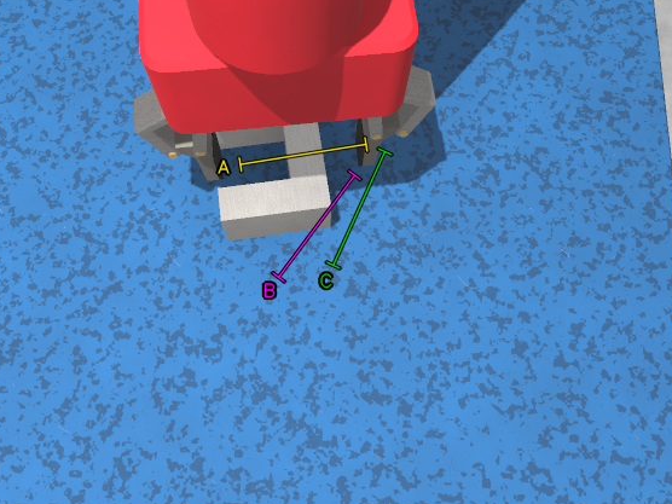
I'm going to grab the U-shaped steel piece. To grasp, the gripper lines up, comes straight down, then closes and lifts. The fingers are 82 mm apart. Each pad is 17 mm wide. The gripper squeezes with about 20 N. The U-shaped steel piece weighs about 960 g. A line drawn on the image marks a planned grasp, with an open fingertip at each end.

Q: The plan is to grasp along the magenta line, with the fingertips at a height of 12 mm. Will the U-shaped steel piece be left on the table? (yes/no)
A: yes
